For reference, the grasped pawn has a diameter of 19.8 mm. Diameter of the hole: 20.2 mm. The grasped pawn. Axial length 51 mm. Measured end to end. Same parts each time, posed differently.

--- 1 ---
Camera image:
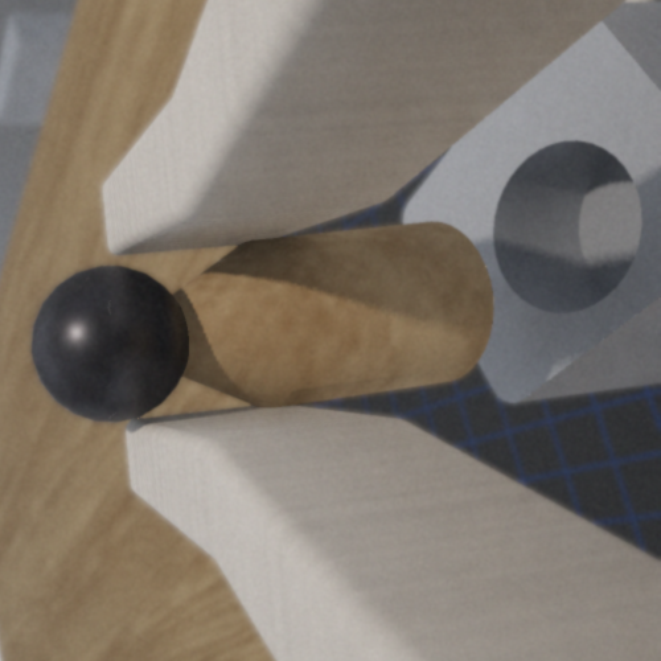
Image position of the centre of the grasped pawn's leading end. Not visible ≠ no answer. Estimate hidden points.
(435, 302)
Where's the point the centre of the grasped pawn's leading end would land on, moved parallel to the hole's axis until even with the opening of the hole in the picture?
(521, 293)
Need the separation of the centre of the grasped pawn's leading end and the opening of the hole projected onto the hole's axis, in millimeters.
12.7 mm

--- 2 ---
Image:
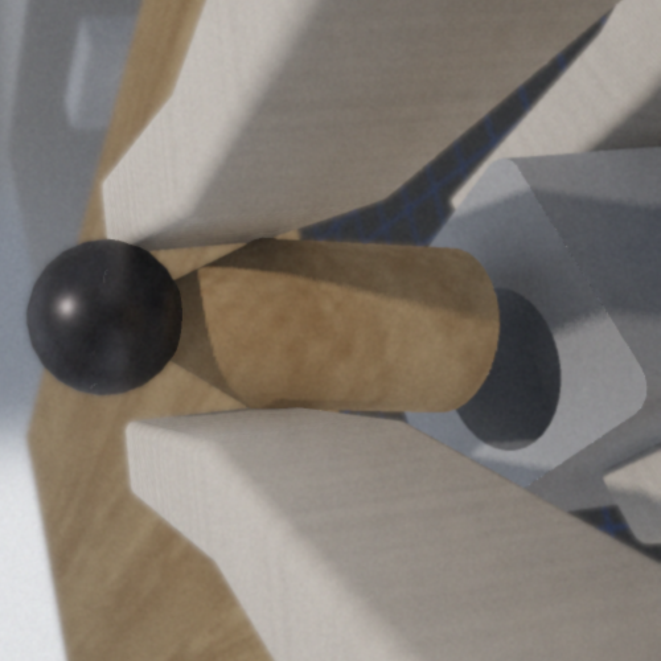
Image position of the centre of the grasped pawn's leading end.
(444, 330)
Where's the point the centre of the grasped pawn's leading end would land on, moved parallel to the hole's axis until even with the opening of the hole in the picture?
(496, 325)
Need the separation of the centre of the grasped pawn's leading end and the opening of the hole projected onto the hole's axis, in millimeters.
7.0 mm

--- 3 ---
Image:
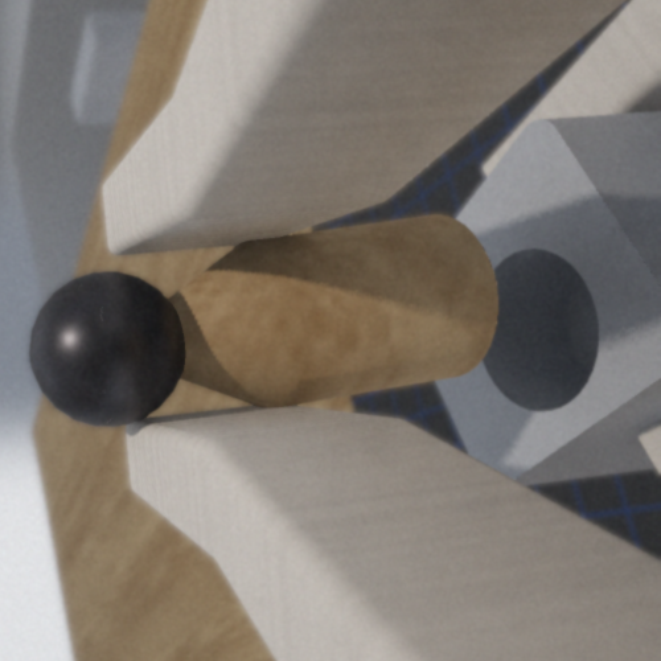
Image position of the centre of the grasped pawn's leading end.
(442, 296)
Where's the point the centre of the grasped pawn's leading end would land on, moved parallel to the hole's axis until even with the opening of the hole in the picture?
(531, 287)
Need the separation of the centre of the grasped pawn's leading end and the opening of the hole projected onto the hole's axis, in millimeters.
11.9 mm

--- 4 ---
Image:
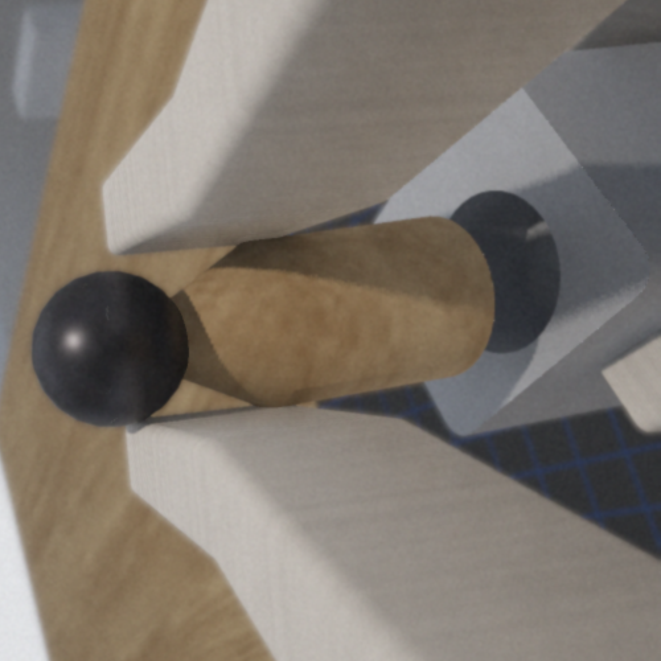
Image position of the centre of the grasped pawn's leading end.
(436, 297)
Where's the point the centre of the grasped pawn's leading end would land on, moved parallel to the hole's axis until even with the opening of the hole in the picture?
(492, 288)
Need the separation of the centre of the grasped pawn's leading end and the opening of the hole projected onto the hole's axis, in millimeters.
7.8 mm

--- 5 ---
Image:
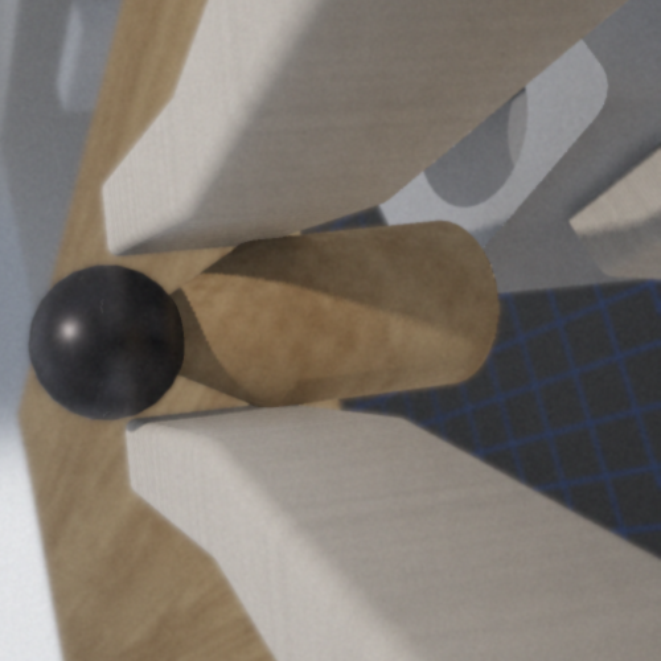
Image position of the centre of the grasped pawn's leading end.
(443, 302)
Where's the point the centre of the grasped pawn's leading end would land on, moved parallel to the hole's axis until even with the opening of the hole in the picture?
(502, 296)
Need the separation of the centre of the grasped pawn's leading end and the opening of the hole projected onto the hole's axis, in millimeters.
8.1 mm

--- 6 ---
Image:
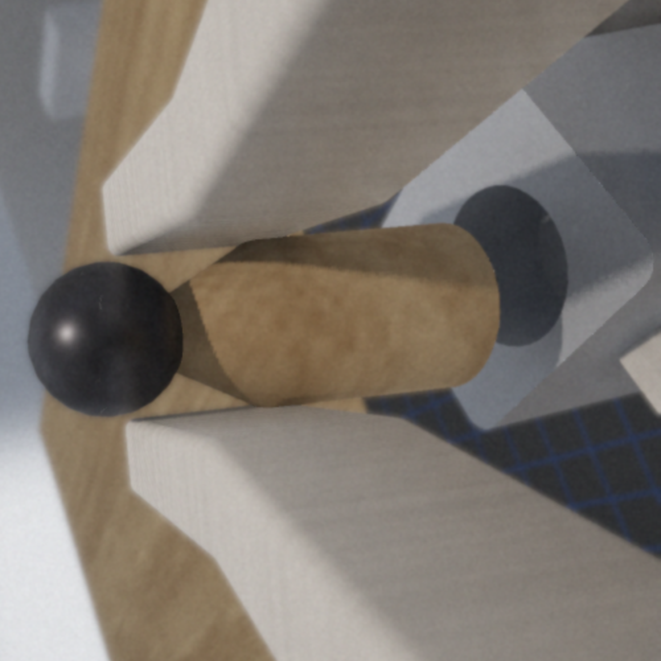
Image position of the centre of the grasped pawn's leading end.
(444, 305)
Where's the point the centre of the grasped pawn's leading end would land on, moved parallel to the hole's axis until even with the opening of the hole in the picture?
(515, 289)
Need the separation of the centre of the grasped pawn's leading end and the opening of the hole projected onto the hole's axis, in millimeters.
9.6 mm

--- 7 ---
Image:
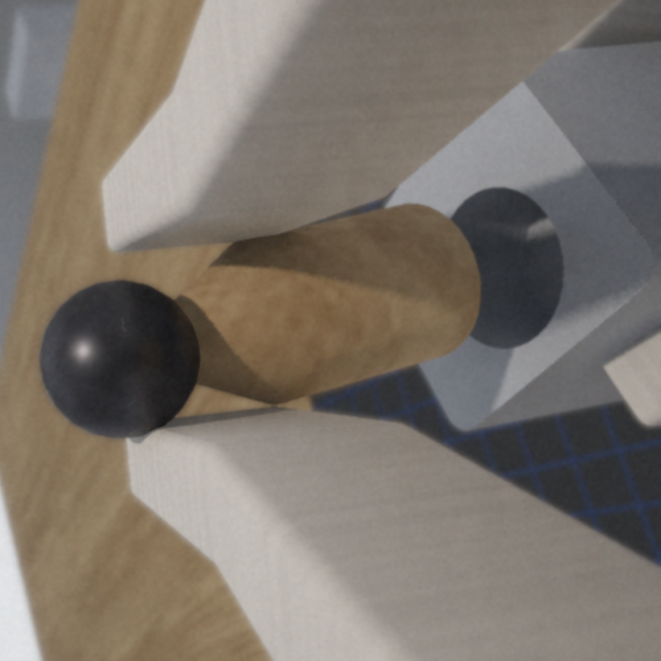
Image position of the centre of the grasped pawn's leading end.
(417, 281)
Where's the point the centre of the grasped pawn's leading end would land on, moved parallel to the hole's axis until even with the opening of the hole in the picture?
(478, 271)
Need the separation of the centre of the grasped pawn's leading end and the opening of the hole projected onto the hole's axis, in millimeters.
8.9 mm

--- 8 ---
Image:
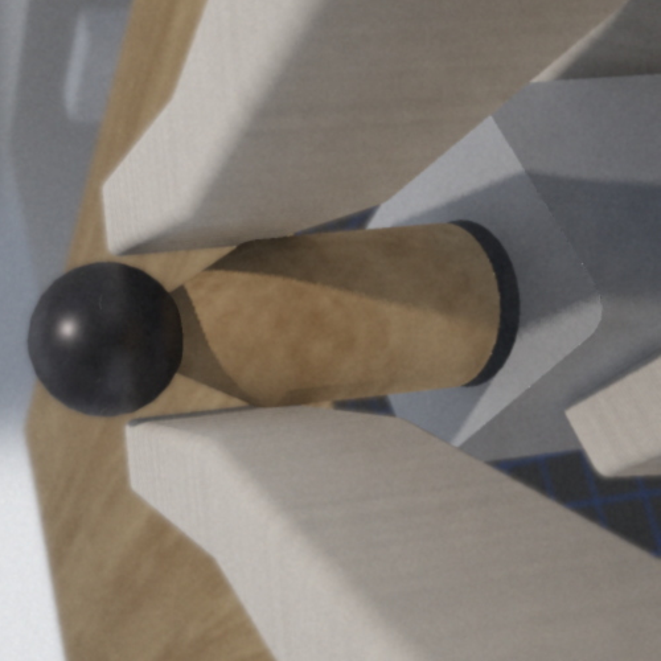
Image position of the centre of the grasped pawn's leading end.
(444, 305)
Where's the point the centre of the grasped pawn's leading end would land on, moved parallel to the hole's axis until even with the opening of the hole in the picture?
(459, 304)
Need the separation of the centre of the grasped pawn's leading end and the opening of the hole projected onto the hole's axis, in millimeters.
1.9 mm
